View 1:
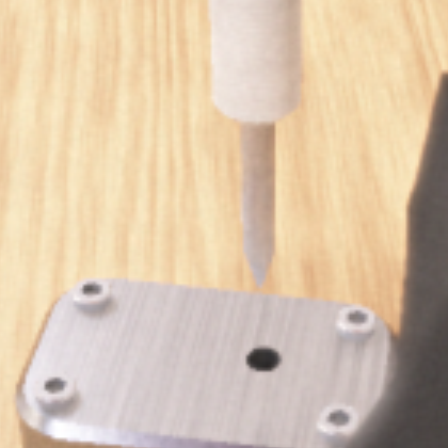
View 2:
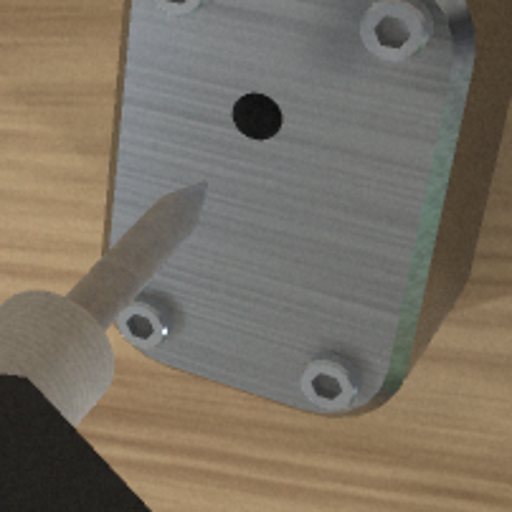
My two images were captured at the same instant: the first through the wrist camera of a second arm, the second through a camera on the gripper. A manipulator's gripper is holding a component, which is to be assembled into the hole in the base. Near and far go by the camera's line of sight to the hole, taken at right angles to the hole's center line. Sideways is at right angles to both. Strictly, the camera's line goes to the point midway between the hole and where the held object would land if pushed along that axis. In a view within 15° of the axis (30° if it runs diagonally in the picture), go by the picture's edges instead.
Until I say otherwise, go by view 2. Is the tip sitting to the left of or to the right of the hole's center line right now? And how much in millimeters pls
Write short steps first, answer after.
Tip at (204, 184), hole at (257, 116)
Gap along the axis ≈ 12.2 mm
Pushed straight in, it lands at (265, 121)
Its miss has a component of 9.1 px to the right
Scale that way ≈ 12.42 px/mm
Offset = 9.1 / 12.42 = 0.7 mm
Answer: 0.7 mm right
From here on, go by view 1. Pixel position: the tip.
(259, 286)
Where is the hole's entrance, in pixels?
(263, 359)
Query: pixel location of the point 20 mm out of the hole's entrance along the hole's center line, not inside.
(262, 228)
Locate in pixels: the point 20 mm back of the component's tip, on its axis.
(257, 142)
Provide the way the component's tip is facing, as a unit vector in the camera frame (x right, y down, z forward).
[0.00, 0.75, 0.66]
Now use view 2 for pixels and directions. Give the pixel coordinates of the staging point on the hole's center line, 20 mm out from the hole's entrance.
(153, 224)
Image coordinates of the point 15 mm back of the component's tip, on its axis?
(121, 274)
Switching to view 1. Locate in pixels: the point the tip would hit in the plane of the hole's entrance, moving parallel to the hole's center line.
(260, 363)
